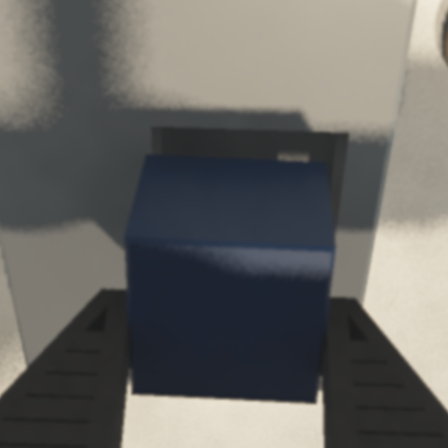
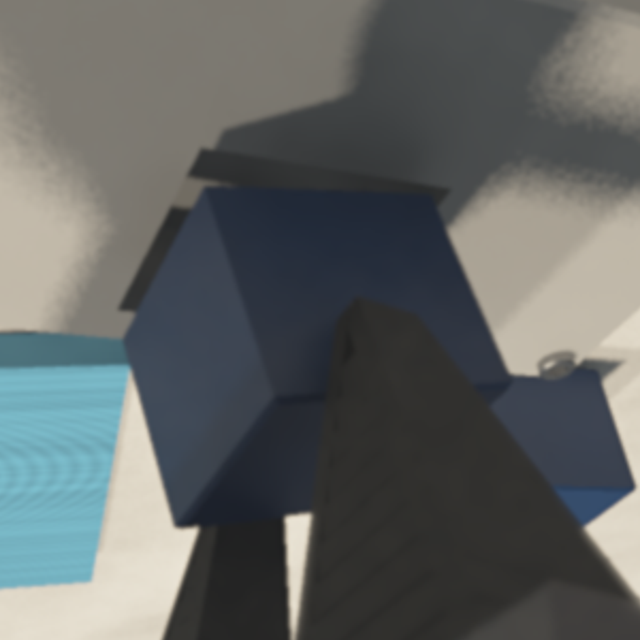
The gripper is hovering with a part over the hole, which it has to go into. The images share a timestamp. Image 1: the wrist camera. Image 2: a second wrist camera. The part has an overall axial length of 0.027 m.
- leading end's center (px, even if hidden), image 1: (232, 233)
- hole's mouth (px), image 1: (246, 208)
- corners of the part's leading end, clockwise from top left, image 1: (150, 155), (321, 163), (307, 303), (153, 295)
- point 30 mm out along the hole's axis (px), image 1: (244, 332)
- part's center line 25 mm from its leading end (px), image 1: (227, 320)
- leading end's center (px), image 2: (271, 264)
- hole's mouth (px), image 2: (278, 251)
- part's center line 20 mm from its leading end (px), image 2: (321, 406)
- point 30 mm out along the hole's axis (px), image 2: (318, 467)
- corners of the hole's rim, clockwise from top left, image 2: (201, 147), (452, 189), (338, 332), (116, 310)
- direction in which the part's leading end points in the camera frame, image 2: [-0.29, -0.85, 0.44]
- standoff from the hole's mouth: 0.0039 m
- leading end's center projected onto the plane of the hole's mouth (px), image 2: (266, 238)
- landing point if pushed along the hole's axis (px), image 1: (233, 219)
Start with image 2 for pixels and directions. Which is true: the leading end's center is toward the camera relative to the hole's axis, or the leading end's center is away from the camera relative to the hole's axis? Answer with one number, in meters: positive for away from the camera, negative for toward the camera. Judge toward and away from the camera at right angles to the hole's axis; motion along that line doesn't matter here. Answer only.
-0.0033
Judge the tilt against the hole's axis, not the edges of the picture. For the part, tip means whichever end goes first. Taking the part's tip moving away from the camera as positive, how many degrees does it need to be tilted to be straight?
3°
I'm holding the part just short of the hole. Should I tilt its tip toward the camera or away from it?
Away from the camera.
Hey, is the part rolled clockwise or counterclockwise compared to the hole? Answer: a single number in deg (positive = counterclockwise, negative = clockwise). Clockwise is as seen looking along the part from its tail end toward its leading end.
0
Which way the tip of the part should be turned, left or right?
It should be turned to the right.
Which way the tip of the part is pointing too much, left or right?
It points too much to the left.
